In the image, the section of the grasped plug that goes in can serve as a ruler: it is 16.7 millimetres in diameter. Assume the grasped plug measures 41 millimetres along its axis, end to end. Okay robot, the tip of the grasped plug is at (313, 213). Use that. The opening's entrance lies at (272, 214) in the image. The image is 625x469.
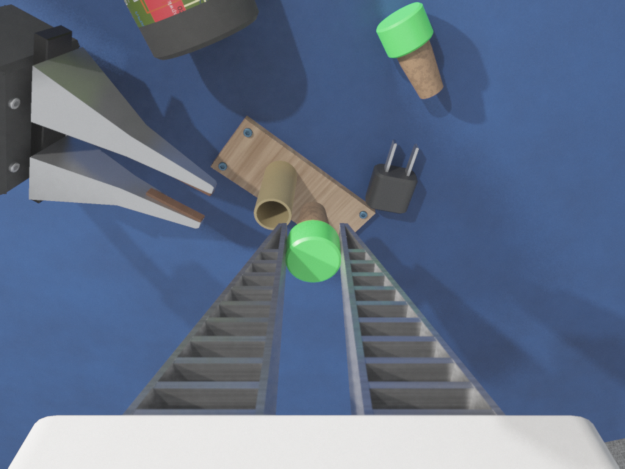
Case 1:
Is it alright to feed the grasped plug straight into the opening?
No. Swing the grasped plug's back end 5° further from the camera, pivoting on its tip. Move the grasped plug 20.3 mm to the left and 11.9 mm further from the camera. Then guide it straight in.
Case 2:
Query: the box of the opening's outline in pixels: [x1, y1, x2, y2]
[256, 200, 288, 228]
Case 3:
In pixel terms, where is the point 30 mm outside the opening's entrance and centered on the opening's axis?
(265, 249)
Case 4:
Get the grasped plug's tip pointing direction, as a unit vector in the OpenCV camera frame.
[0.00, -0.53, 0.85]
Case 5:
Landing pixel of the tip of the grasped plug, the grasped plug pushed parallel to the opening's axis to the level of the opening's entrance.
(314, 201)
